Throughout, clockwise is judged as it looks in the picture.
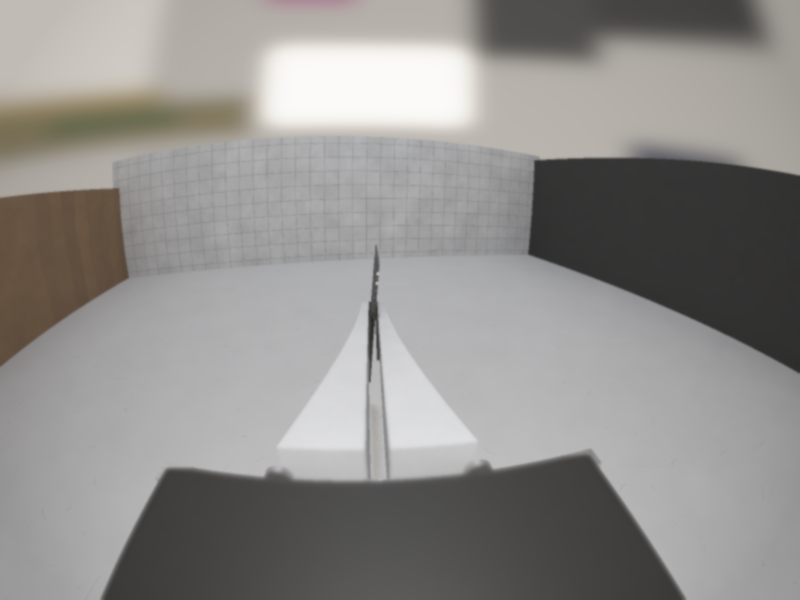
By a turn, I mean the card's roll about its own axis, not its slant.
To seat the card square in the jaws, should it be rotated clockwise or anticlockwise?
anticlockwise

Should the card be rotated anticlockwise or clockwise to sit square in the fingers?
anticlockwise
